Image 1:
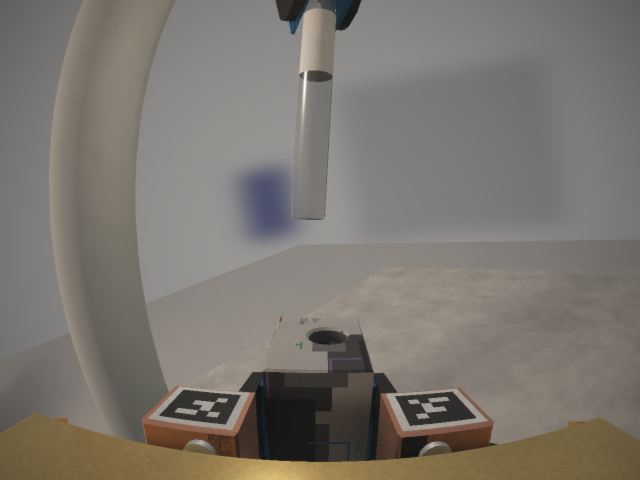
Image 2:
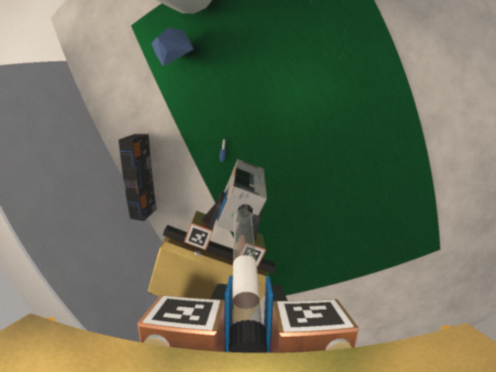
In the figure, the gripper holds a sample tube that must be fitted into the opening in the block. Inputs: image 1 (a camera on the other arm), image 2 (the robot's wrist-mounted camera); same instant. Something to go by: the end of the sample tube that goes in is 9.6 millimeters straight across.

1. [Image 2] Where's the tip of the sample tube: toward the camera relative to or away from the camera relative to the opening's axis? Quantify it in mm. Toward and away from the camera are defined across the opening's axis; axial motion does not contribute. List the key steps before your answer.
Image 2: tip at x=243, y=215, opening at x=245, y=211
Image 1: tip at x=307, y=218, opening at x=328, y=335
Let g be the gap along the axis, d the offset away from image 2's camera, and s the offset to the right in image 2
s ≈ -1.3 mm
In image 2 it looks 2.3 mm out along the axis: 0.49 g + 0.87 d + 0.01 s = 2.3
In image 1 it looks 31.9 mm out along the axis: 0.92 g - 0.38 d + 0.14 s = 31.9
Solving: g = 29.2 mm, d = -13.8 mm
Answer: Toward, 13.8 mm
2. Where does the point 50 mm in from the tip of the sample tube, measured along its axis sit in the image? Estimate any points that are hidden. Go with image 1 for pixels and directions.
x=317, y=50
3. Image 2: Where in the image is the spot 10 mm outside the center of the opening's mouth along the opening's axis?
x=245, y=219
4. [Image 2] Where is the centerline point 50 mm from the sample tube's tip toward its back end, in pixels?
x=245, y=278
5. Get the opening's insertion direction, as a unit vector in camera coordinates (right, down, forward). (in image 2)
[0.02, -0.42, 0.91]
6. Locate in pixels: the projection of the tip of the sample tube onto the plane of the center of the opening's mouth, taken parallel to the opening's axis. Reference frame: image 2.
x=244, y=193
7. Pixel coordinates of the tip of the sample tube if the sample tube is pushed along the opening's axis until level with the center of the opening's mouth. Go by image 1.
x=307, y=318
